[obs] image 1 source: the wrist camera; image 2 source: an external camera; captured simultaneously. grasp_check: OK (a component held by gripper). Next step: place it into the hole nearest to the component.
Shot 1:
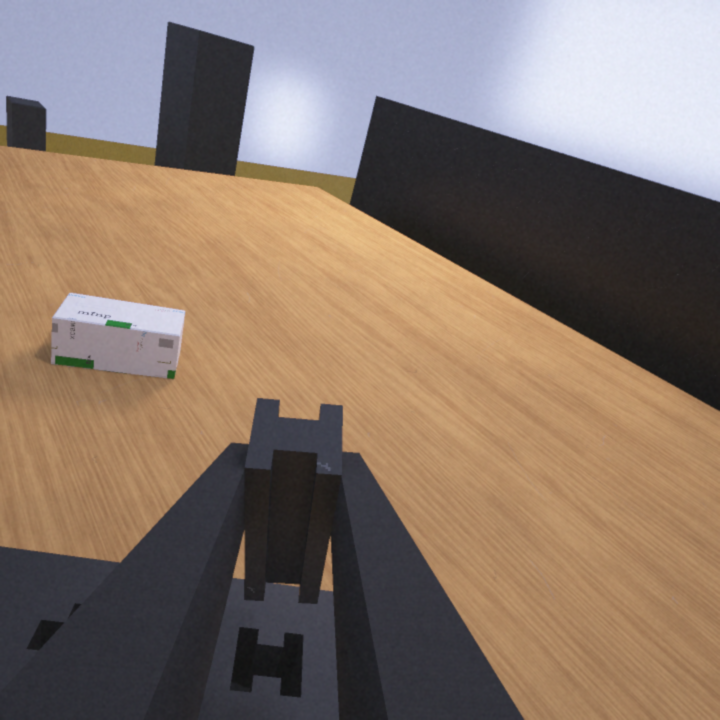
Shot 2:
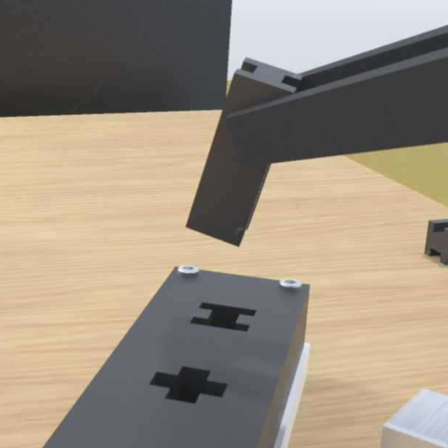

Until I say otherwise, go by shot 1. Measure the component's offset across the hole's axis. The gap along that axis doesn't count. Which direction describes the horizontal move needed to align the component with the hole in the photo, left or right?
Right
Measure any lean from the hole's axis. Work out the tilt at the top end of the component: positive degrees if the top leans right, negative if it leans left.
-5°
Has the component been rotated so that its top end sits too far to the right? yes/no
no
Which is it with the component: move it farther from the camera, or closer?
Move it closer to the camera, 2.6 mm.
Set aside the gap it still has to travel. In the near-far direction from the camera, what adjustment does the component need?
Move it nearer the camera.
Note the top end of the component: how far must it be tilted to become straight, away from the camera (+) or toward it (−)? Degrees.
16°
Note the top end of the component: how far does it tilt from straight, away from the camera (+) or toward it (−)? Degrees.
-16°
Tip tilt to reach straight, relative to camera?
16° toward the camera.
